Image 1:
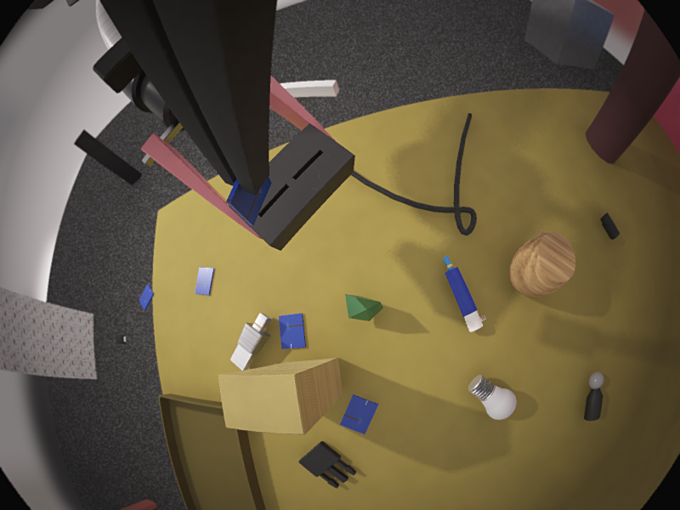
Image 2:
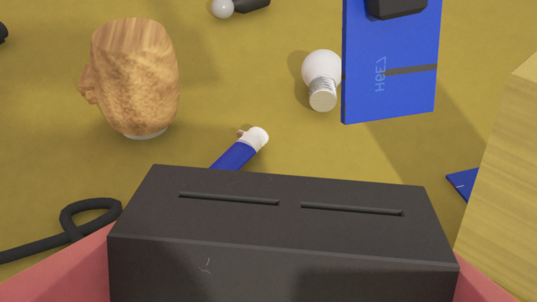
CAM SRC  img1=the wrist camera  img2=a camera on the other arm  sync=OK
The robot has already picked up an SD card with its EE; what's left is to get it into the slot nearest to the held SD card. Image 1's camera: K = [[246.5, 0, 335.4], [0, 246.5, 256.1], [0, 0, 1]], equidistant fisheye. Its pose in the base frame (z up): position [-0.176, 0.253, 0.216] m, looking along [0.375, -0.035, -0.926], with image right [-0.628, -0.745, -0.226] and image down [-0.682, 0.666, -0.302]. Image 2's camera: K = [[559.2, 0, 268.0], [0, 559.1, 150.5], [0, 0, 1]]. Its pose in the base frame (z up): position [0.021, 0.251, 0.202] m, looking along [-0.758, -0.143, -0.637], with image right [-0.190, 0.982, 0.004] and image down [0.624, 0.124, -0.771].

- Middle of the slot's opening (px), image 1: (273, 200)
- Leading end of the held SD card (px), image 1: (260, 203)
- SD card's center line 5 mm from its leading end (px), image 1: (258, 199)
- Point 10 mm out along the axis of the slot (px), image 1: (268, 194)
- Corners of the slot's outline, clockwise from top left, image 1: (286, 183), (289, 186), (261, 217), (258, 214)
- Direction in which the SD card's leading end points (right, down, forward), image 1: [-0.04, 0.15, 0.99]
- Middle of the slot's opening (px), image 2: (351, 208)
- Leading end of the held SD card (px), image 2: (387, 117)
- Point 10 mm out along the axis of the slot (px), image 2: (356, 171)
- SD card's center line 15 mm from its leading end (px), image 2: (391, 54)
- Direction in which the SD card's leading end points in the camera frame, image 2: [0.03, 0.93, 0.37]
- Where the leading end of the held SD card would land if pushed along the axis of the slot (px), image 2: (375, 200)
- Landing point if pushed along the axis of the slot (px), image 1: (272, 214)

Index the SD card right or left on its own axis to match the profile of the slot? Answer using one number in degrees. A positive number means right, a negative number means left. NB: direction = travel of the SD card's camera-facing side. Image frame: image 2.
-23

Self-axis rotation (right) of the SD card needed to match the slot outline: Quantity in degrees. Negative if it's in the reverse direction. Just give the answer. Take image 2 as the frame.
-23

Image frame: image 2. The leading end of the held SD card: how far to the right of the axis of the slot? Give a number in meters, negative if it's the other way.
0.0056

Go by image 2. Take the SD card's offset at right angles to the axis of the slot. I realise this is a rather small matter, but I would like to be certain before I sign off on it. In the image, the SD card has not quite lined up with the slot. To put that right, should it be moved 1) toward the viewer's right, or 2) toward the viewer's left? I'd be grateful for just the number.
2

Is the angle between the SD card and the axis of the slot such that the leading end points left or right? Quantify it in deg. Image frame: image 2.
5° right

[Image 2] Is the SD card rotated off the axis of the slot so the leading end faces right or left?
Right

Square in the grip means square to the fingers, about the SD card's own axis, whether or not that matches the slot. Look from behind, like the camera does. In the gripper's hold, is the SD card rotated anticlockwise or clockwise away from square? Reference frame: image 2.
It's rotated anticlockwise by 6 degrees.

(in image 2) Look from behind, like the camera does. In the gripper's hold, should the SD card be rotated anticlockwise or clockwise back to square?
It should be rotated clockwise by 6 degrees.

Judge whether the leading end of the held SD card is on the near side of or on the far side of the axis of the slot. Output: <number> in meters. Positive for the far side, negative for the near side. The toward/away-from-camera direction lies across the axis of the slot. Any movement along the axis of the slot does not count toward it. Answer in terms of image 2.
0.0068

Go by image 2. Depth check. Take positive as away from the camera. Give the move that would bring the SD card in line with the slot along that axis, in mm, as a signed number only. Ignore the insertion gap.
-6.8

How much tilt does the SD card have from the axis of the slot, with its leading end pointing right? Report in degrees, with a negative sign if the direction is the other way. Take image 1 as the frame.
-4
